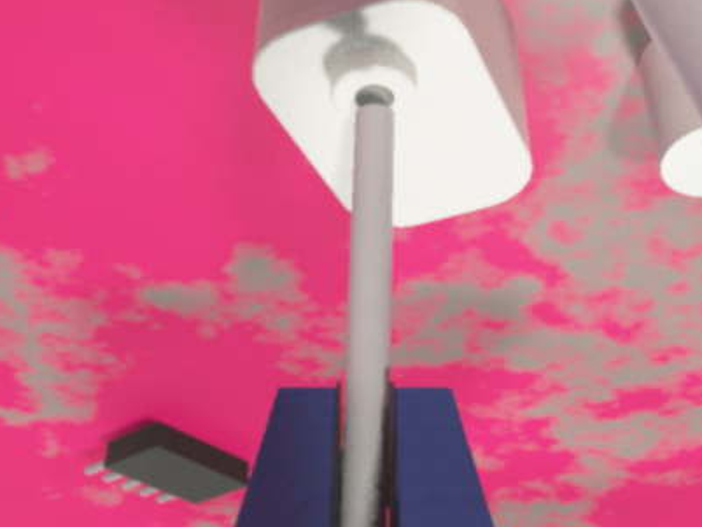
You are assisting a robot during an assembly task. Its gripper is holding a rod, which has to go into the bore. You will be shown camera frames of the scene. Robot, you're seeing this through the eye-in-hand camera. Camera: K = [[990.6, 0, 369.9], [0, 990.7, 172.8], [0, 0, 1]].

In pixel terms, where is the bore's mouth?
(374, 99)

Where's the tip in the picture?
(375, 113)

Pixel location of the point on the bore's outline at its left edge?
(354, 98)

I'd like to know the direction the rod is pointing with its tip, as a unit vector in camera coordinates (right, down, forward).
[0.03, -0.92, 0.40]

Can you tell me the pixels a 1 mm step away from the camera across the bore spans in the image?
4.7

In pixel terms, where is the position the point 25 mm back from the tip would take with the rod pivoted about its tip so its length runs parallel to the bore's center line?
(373, 260)

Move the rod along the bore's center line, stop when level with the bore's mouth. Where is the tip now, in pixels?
(375, 77)

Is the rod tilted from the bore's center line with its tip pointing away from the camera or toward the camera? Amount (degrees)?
16° toward

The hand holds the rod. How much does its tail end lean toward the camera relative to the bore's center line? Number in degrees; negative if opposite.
-16

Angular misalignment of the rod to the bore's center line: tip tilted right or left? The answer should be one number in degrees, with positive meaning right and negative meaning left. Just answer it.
1

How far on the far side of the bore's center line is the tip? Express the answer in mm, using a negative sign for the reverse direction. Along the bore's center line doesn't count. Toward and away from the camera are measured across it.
-4.6

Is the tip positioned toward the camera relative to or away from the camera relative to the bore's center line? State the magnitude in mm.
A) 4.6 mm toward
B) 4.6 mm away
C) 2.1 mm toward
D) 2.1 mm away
A

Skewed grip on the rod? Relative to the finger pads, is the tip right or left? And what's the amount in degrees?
1° right
